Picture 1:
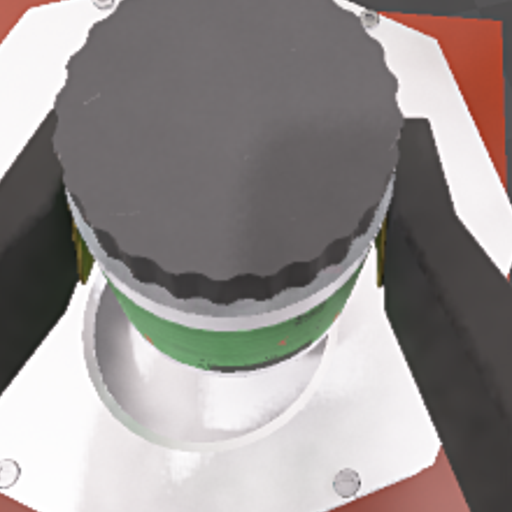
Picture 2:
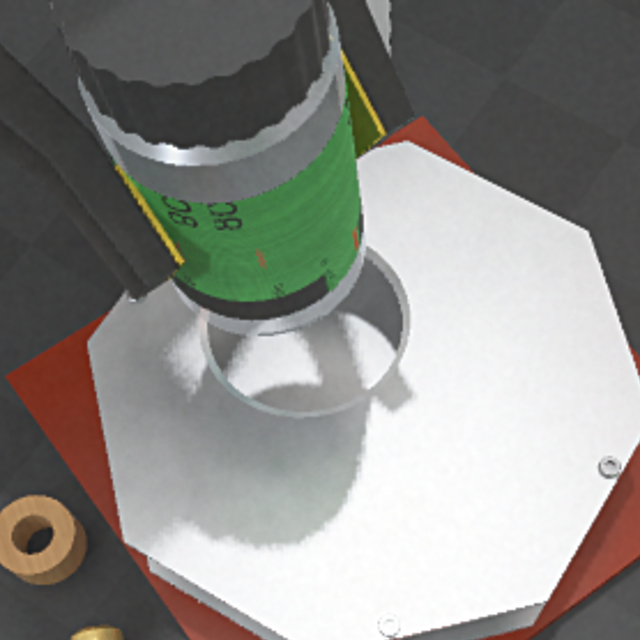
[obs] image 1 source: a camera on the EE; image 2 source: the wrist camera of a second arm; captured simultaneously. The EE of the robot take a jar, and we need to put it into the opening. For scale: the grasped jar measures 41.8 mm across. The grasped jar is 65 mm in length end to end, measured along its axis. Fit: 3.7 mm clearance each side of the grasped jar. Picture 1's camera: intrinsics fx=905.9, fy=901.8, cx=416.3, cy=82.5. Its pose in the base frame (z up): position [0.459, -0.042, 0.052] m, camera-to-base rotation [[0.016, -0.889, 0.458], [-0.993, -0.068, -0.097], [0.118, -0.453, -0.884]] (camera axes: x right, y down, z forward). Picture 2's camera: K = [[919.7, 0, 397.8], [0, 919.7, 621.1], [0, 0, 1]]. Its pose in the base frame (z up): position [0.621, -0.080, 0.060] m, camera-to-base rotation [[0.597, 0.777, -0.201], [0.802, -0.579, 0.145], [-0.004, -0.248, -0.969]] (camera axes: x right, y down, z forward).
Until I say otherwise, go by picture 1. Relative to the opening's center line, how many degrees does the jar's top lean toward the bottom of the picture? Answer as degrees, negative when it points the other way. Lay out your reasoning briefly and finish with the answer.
Leading end at (238, 258)
50 mm back along its center line: (235, 157)
If it were straight, that would be at (217, 151)
The difference has a component of 5.1 px toward the bottom of the picture
At about 7.13 px/mm, that's 5.1 / 7.13 = 0.7 mm
Its top leans asin(0.7 / 50) = 1° that way, so its leading end points toward the top of the picture
Answer: 1
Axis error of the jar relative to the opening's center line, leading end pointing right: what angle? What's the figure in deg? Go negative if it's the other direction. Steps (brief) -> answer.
Leading end at (238, 258)
50 mm back along its center line: (235, 157)
If it were straight, that would be at (217, 151)
The difference has a component of 18.6 px right
At about 7.82 px/mm, that's 18.6 / 7.82 = 2.4 mm
Its top leans asin(2.4 / 50) = 3° that way, so its leading end points left
Answer: -3
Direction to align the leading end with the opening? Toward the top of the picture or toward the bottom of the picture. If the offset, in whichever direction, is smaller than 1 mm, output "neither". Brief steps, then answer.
Leading end at (238, 258), opening at (213, 318)
Gap along the axis ≈ 35.9 mm
Pushed straight in, it lands at (248, 305)
Its miss has a component of 13.6 px toward the top of the picture
Scale that way ≈ 4.73 px/mm
Offset = 13.6 / 4.73 = 2.9 mm
Answer: down
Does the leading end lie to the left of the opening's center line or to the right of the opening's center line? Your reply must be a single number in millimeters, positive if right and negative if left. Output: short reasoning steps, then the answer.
Leading end at (238, 258), opening at (213, 318)
Gap along the axis ≈ 35.9 mm
Pushed straight in, it lands at (248, 305)
Its miss has a component of 33.9 px right
Scale that way ≈ 4.77 px/mm
Offset = 33.9 / 4.77 = 7.1 mm
Answer: 7.1
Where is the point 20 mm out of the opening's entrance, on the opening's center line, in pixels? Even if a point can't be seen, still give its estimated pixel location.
(204, 295)
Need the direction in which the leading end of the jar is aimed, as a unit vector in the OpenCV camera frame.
[-0.16, 0.44, 0.88]
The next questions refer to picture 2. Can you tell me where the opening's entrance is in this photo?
(304, 320)
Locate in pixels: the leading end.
(268, 252)
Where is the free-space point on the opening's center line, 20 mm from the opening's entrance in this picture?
(295, 271)
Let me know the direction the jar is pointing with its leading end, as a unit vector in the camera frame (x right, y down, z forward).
[0.05, 0.23, 0.97]
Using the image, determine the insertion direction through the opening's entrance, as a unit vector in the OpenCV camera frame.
[0.00, 0.25, 0.97]
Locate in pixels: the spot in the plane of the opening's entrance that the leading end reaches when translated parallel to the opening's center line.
(288, 344)
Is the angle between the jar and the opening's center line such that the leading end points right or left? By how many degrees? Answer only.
right, 3 degrees
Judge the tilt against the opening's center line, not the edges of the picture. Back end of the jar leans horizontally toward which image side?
Left
